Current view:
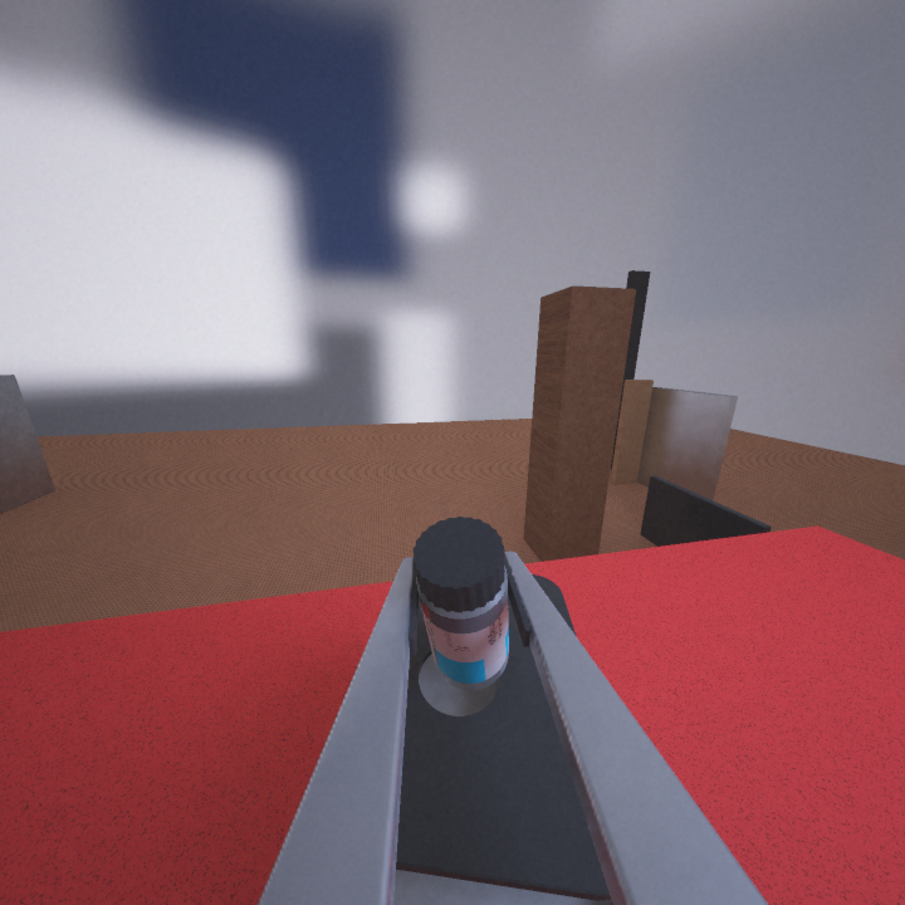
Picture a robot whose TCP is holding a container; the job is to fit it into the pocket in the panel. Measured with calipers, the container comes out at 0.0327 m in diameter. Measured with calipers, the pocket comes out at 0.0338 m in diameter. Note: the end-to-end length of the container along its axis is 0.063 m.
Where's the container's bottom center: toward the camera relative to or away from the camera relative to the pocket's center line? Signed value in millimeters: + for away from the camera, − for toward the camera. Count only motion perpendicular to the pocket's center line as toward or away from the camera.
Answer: 6
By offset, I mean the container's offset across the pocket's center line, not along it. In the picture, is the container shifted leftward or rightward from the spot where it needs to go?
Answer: It's shifted rightward.
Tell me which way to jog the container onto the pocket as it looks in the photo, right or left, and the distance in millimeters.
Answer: Left, 5 millimeters
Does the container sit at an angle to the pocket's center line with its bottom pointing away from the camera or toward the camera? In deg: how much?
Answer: Away, 15°
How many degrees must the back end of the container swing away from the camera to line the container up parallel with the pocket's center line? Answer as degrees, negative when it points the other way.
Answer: 15
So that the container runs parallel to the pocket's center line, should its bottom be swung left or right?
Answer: Left
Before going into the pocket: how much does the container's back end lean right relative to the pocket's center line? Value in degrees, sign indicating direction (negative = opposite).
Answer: -5
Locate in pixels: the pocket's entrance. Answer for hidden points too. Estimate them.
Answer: (458, 673)
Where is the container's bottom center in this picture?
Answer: (470, 649)
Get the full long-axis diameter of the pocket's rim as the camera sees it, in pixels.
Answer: 80 px
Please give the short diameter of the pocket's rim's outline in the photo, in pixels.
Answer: 75 px
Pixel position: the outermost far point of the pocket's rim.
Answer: (459, 640)
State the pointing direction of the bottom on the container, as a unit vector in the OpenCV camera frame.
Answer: [0.10, 0.86, 0.50]
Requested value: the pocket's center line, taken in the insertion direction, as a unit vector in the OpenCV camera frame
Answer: [0.00, 0.96, 0.27]
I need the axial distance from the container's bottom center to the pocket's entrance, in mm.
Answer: 7 mm
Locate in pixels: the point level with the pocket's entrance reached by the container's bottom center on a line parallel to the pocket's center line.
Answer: (470, 662)
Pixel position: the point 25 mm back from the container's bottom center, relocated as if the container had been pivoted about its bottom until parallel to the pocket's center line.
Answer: (472, 601)
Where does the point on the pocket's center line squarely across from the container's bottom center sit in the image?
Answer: (458, 661)
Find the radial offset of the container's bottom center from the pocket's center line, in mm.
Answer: 8 mm
